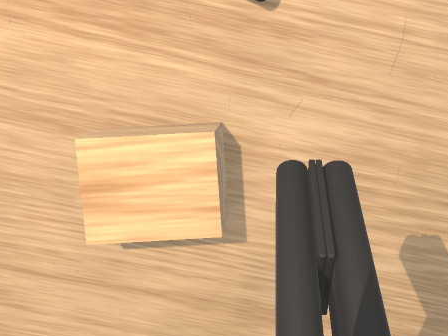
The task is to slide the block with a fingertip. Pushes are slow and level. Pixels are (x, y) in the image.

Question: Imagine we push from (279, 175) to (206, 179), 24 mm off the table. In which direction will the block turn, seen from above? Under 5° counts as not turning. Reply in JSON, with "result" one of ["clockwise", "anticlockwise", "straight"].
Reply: {"result": "straight"}
